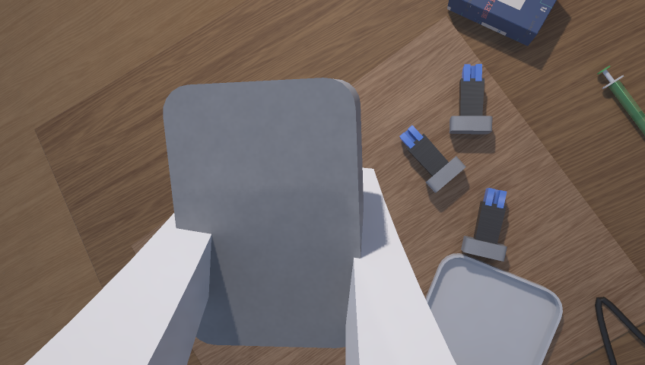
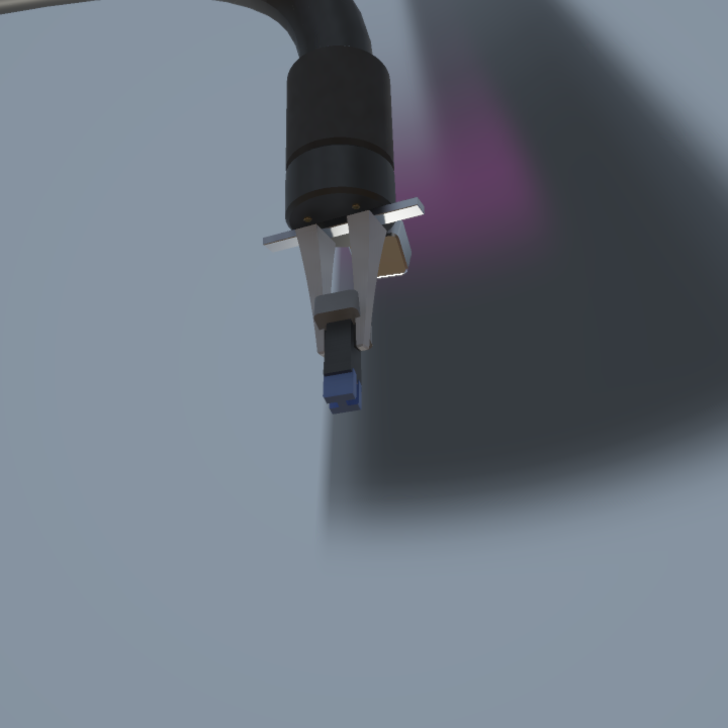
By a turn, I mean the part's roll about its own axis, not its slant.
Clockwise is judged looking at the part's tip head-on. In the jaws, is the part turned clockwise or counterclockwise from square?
Clockwise
